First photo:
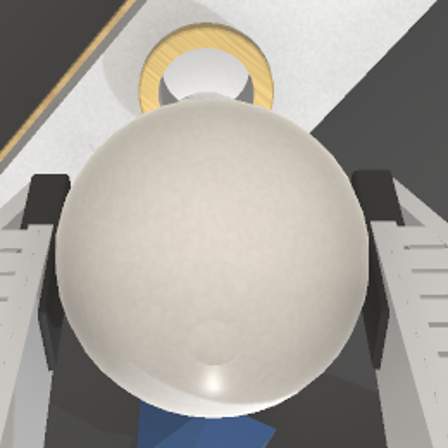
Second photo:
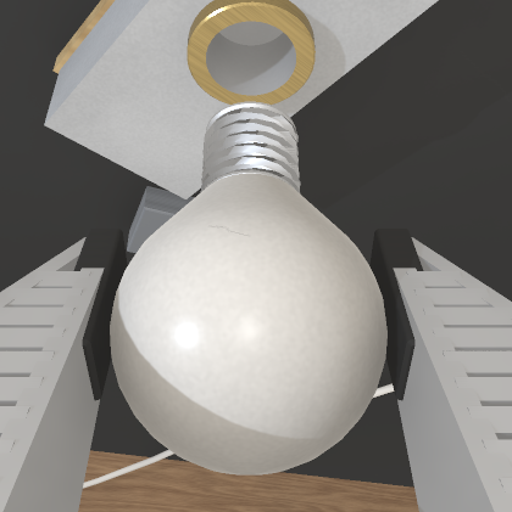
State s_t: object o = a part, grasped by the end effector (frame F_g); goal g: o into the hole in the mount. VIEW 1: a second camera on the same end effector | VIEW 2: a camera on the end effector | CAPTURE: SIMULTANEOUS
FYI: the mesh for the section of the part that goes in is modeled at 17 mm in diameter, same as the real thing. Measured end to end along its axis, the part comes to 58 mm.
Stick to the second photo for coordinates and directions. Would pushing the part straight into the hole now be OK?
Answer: Yes. It's lined up and straight, so slide it straight in.
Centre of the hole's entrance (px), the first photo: (206, 94)
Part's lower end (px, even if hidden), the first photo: (206, 137)
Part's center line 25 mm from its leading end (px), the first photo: (209, 203)
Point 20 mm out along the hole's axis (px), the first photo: (206, 132)
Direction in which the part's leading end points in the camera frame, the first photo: [0.02, -0.33, 0.94]
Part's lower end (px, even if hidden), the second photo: (251, 134)
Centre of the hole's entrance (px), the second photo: (251, 60)
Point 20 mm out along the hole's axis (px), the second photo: (250, 130)
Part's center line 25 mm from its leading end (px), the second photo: (249, 248)
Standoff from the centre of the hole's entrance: 21.4 mm
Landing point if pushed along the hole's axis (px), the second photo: (251, 58)
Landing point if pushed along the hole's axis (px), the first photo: (206, 96)
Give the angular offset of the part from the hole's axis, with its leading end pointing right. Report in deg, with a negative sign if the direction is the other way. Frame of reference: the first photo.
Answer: 0
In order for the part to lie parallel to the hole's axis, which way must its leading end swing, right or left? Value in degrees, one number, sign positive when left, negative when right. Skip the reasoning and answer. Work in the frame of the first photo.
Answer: 0
